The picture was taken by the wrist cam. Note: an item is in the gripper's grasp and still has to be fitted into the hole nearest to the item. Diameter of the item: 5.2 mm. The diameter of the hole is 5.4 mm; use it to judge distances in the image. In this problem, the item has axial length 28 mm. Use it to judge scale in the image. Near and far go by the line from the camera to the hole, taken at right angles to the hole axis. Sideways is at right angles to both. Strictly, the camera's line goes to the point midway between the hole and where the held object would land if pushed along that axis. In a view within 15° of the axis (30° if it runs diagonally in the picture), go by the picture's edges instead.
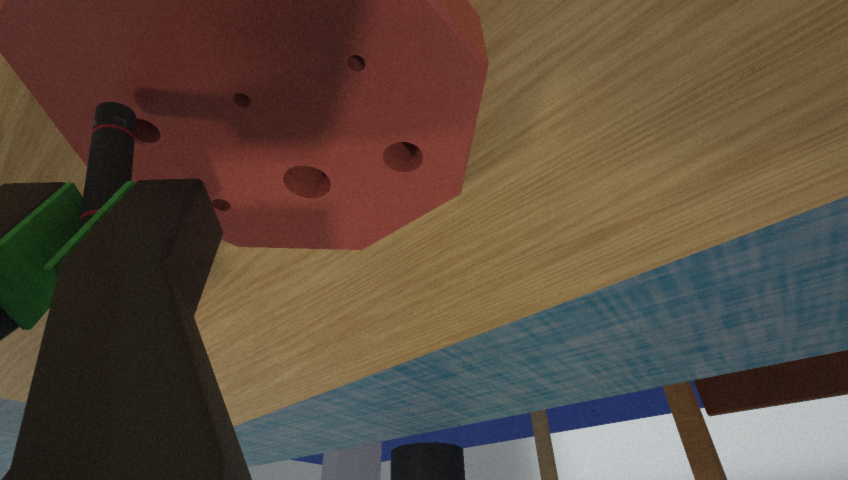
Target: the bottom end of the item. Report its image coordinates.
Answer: [116, 115]
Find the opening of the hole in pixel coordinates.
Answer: [142, 132]
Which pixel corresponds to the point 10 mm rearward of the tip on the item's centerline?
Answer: [110, 162]
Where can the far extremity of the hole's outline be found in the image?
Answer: [136, 141]
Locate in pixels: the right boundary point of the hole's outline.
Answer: [159, 141]
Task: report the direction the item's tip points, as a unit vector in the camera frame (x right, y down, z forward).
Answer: [-0.27, -0.83, 0.48]
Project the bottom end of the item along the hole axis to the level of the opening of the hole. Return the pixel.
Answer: [124, 101]
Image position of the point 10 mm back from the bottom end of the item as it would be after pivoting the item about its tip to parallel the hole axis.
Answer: [88, 159]
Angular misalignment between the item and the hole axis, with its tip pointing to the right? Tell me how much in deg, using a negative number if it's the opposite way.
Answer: -14.2
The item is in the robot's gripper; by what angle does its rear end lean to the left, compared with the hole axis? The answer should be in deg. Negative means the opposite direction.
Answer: -14.2
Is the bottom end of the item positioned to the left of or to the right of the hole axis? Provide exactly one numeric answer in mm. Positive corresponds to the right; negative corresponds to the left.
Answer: -4
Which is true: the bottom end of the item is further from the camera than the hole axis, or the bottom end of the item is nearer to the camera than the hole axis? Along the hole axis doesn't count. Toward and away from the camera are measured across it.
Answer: Nearer
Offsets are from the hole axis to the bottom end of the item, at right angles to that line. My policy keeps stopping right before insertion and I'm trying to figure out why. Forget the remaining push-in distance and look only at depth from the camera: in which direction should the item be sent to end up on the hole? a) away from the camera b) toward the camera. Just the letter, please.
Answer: a
